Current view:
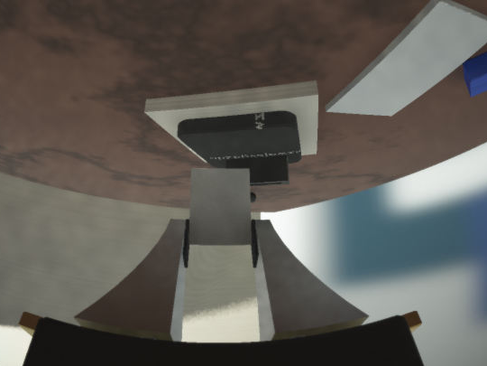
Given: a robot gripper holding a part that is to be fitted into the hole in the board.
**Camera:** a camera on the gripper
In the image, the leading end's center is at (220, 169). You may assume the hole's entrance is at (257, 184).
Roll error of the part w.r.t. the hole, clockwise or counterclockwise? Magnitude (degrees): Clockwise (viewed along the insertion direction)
clockwise, 17 degrees
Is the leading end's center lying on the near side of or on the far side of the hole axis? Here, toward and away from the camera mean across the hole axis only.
near side
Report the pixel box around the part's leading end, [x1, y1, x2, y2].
[191, 167, 249, 169]
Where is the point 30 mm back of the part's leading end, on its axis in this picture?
(220, 240)
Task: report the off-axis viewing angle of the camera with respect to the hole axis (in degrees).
80 degrees
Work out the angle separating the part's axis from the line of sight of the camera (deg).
75 degrees
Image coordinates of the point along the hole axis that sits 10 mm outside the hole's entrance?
(258, 202)
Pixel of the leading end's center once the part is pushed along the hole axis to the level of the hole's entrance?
(220, 168)
